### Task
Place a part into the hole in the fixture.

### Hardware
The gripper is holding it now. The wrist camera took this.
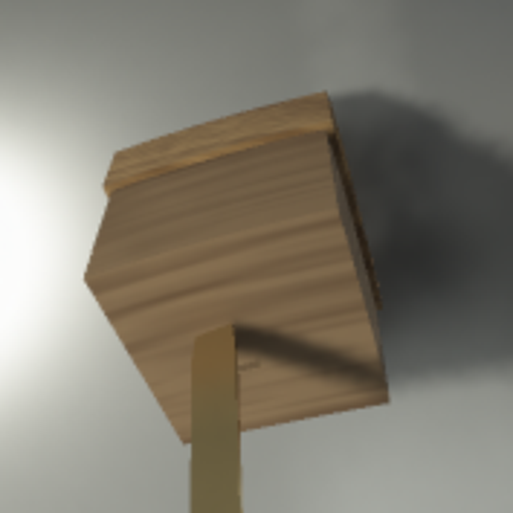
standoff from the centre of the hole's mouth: 0.000 m
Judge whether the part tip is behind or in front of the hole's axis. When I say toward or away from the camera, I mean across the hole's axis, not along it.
in front
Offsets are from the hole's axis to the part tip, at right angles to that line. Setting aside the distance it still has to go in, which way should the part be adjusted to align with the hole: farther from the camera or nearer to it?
Farther
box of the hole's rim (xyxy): [211, 360, 261, 377]
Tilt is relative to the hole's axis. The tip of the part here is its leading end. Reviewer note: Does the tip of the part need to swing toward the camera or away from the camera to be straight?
The tip needs to swing 9° away from the camera.
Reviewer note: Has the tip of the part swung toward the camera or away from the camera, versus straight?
The tip has swung 9° toward the camera.
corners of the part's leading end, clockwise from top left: (195, 336), (231, 323), (232, 324), (196, 337)
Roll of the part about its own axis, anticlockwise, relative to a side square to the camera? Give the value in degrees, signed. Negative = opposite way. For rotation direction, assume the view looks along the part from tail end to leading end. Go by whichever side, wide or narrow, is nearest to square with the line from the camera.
29
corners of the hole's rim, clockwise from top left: (211, 371), (259, 360), (261, 366), (213, 377)
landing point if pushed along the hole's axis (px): (214, 329)
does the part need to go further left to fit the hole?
no
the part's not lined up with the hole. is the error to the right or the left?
to the left
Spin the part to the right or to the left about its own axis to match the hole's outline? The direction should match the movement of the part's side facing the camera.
right
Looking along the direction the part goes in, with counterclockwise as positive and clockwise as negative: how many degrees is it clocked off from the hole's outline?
9°
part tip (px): (214, 330)
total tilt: 9 degrees
